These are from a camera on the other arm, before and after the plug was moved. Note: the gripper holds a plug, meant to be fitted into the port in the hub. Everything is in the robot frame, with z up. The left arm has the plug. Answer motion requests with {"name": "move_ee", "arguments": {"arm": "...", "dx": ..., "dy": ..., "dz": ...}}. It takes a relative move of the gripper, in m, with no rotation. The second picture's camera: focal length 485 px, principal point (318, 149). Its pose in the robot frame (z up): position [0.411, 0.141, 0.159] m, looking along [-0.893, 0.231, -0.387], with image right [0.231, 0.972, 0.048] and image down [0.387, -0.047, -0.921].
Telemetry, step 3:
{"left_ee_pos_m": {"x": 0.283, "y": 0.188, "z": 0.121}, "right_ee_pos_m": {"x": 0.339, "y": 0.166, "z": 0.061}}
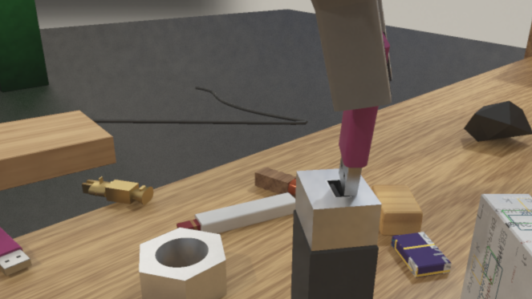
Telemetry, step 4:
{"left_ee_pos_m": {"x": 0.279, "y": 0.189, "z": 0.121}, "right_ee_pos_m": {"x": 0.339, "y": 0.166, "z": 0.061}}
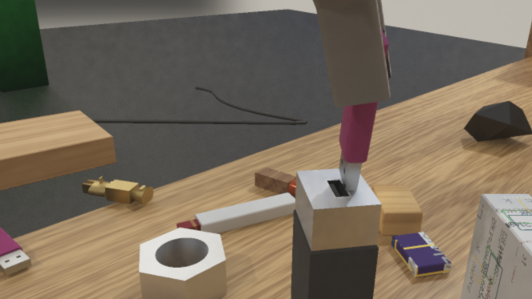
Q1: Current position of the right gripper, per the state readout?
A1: {"x": 0.339, "y": 0.166, "z": 0.061}

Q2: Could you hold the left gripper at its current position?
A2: {"name": "move_ee", "arguments": {"arm": "left", "dx": 0.000, "dy": 0.000, "dz": 0.000}}
